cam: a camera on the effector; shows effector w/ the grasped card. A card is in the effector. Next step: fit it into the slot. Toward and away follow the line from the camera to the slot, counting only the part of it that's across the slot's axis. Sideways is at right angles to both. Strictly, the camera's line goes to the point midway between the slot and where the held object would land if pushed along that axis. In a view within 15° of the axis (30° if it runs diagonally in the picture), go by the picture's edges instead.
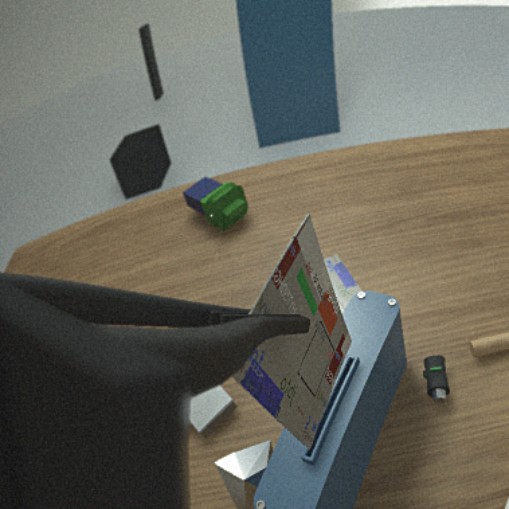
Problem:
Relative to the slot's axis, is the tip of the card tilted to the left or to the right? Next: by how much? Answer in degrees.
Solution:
right, 4 deg
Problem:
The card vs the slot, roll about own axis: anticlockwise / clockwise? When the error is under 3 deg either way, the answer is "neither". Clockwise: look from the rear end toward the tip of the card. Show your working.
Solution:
Across its tip, its midline runs from (310, 446) to (350, 343)
Matched to the slot, that would run from (310, 446) to (350, 343)
So it's rolled about 0°
=> neither
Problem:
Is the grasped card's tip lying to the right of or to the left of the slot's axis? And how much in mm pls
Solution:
right, 2.3 mm
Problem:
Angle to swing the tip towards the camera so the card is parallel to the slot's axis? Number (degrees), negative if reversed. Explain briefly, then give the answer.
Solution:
If it were straight, the card would be seen about 34° from end-on
It's seen about 25° from end-on
Its rear end leans 34 - 25 = 9° nearer to the camera, so its tip points further from the camera
=> 9
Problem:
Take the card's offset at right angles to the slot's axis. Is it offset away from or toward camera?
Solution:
Toward
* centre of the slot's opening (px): (330, 404)
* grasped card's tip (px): (330, 393)
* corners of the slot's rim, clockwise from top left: (349, 358), (353, 359), (309, 456), (305, 455)
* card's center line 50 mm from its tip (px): (299, 341)
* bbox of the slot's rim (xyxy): [305, 358, 353, 456]
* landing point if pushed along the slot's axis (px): (337, 408)
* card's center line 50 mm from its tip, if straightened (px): (300, 320)
